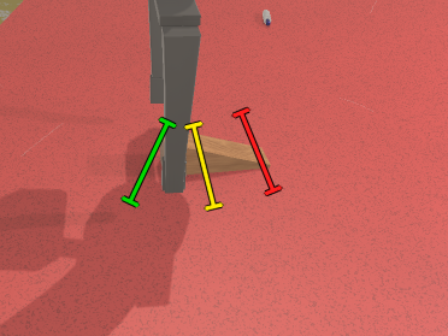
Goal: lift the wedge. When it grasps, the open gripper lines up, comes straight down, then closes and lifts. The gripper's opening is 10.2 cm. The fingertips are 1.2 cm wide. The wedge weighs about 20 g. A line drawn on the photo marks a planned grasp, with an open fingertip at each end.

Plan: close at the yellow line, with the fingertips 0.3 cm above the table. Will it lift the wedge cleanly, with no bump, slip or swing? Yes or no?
Yes
